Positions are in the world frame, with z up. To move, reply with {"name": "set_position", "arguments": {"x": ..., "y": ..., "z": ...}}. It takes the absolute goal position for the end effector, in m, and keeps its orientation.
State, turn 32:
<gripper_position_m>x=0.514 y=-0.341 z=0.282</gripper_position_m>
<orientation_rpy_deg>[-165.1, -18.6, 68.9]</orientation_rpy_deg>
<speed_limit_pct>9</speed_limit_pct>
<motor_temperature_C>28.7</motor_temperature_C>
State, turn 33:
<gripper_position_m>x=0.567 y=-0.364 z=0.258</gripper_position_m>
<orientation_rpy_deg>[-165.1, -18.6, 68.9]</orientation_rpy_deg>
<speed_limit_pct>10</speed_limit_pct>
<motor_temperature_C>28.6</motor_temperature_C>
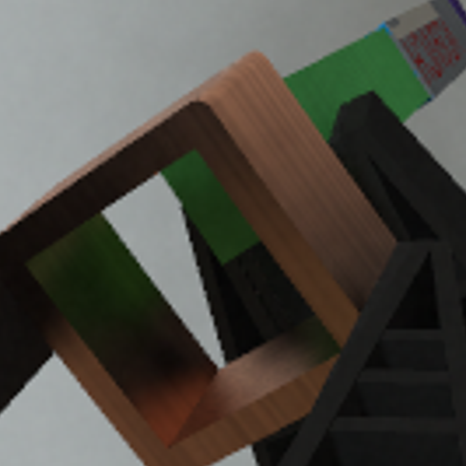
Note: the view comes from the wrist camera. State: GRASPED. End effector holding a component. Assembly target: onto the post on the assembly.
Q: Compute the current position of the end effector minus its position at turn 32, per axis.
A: x=0.053 y=-0.023 z=-0.024
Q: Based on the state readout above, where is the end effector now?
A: x=0.567 y=-0.364 z=0.258
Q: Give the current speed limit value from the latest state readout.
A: 10%
